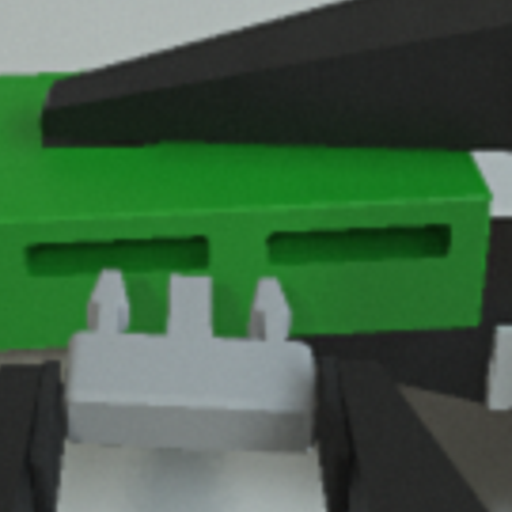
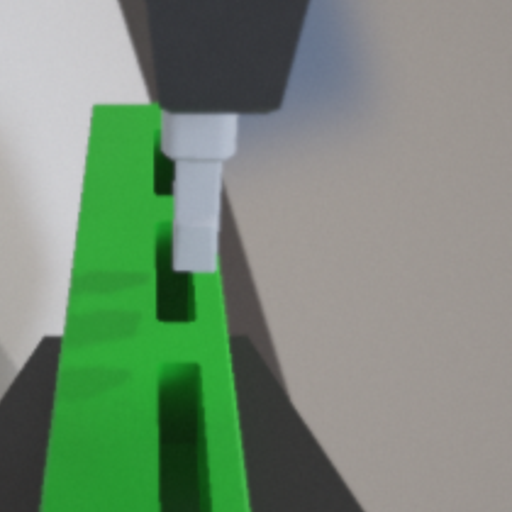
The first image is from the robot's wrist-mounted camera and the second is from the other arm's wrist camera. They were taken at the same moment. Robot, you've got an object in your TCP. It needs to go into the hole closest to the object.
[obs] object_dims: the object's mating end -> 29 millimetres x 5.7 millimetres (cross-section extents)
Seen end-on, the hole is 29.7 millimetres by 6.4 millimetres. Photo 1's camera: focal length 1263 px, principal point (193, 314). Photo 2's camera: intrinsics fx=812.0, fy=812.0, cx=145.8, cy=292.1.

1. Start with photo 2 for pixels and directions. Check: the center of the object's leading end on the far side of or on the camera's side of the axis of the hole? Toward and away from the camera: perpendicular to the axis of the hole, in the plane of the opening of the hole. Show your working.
Photo 2: leading end at (198, 222), hole at (174, 267)
Photo 1: leading end at (188, 290), hole at (117, 256)
Let g be the gap along the axis, d the offset away from photo 2's camera, and s the offset to the right in photo 2
s ≈ 3.6 mm
In photo 2 it looks 6.7 mm out along the axis: 0.82 g + 0.57 d - 0.01 s = 6.7
In photo 1 it looks 10.7 mm across the axis (right is positive): -1.0 d - 0.03 s = 10.7
Solving: g = 15.7 mm, d = -10.8 mm
=> camera's side

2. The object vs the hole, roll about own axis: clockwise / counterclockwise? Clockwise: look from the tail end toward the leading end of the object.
clockwise

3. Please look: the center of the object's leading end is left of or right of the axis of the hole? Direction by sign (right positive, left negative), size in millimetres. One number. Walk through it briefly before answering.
Leading end at (198, 222), hole at (174, 267)
Gap along the axis ≈ 15.8 mm
Pushed straight in, it lands at (194, 307)
Its miss has a component of 22.1 px right
Scale that way ≈ 6.12 px/mm
Offset = 22.1 / 6.12 = 3.6 mm
=> +3.6

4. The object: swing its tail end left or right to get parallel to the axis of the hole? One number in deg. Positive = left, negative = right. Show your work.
Leading end at (198, 222)
10 mm back along its center line: (201, 160)
If it were straight, that would be at (201, 160)
The difference has a component of 0.2 px left
At about 7.19 px/mm, that's 0.2 / 7.19 = 0.0 mm
Its tail end leans asin(0.0 / 10) = 0° that way
=> 0

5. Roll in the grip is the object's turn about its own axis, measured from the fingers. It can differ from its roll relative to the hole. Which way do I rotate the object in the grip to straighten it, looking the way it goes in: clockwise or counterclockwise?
counterclockwise

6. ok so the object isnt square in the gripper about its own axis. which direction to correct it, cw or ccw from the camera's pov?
ccw

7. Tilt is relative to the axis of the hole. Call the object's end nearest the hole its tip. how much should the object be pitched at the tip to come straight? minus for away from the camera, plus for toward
-2°

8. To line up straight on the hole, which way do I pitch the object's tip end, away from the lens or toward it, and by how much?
Away from the lens, 2°
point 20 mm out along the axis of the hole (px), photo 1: (115, 327)
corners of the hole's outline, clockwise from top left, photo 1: (22, 244), (209, 235), (210, 269), (26, 278)
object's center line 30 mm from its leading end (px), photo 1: (189, 416)
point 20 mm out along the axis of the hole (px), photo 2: (176, 161)
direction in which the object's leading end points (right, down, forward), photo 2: [0.00, 0.82, 0.58]
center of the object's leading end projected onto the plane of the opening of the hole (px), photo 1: (185, 237)

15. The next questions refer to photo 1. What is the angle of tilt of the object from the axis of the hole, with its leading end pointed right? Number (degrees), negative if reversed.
+2
